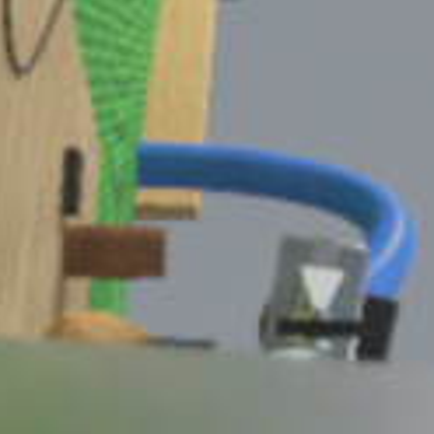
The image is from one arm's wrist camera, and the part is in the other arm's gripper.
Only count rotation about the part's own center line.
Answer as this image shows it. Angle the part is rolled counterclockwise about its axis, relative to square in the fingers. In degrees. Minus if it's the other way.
8

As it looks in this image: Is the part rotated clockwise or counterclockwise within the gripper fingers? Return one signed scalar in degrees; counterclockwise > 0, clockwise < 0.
8
